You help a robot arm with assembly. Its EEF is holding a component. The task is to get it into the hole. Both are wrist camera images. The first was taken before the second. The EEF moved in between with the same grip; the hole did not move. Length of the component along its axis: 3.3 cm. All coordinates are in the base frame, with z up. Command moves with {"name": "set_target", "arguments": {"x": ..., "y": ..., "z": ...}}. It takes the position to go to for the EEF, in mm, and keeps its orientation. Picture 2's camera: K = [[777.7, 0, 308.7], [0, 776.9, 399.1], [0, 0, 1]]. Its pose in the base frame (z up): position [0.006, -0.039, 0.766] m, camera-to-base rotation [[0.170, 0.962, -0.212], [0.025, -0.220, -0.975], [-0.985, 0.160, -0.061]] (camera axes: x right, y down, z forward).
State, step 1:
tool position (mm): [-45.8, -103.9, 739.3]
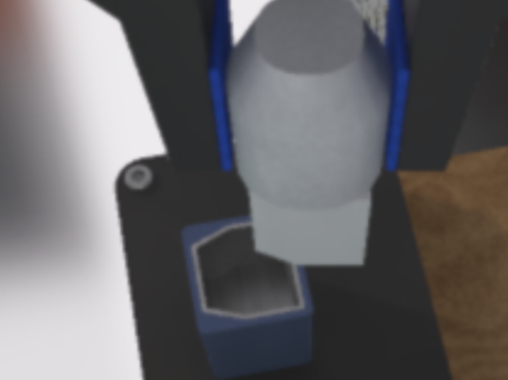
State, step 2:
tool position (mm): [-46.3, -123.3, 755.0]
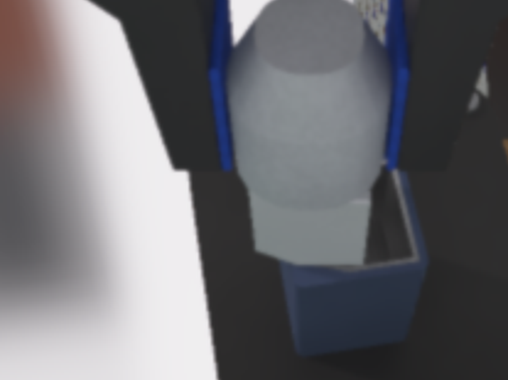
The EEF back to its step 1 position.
{"name": "set_target", "arguments": {"x": -45.8, "y": -103.9, "z": 739.3}}
